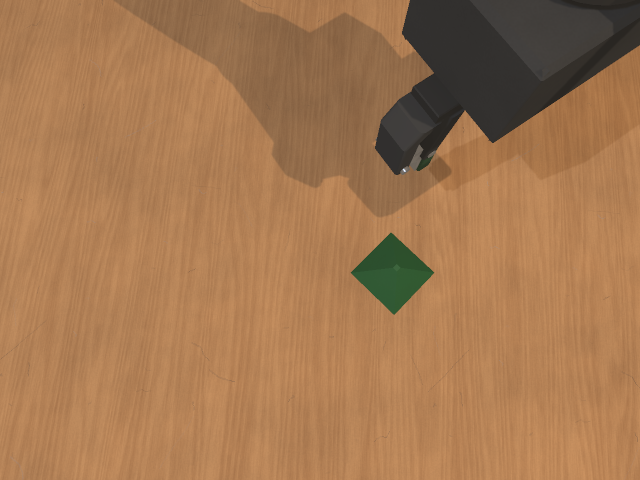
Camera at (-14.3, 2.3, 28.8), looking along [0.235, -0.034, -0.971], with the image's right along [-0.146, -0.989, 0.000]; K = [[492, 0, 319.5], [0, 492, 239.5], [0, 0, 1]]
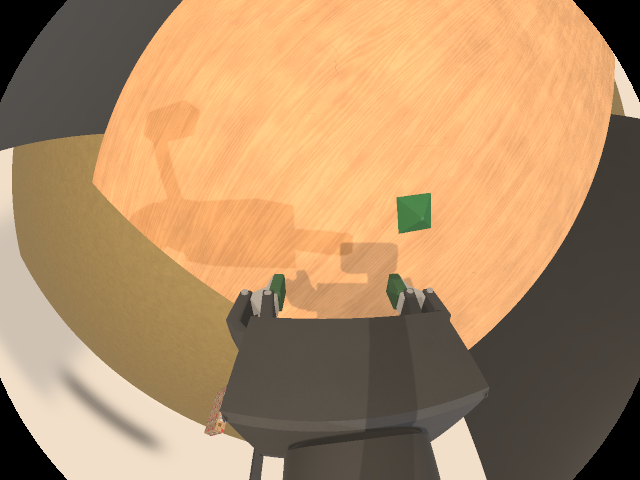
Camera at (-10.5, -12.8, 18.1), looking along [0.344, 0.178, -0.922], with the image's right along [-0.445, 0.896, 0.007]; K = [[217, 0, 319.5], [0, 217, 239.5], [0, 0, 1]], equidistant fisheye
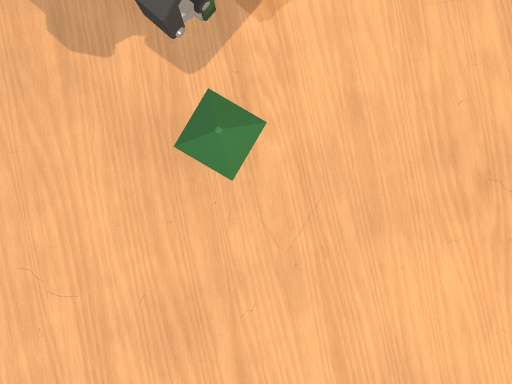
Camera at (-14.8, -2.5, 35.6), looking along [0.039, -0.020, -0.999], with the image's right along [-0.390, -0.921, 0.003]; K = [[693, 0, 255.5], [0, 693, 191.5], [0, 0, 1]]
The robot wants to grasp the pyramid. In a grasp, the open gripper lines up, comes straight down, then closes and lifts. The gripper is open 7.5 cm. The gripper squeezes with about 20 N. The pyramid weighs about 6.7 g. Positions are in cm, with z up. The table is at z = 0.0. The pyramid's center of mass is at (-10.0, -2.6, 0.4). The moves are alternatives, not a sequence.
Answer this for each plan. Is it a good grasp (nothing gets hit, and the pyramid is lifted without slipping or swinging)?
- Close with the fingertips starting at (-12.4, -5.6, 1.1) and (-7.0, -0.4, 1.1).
No.
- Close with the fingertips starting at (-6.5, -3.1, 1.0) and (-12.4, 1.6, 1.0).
No.
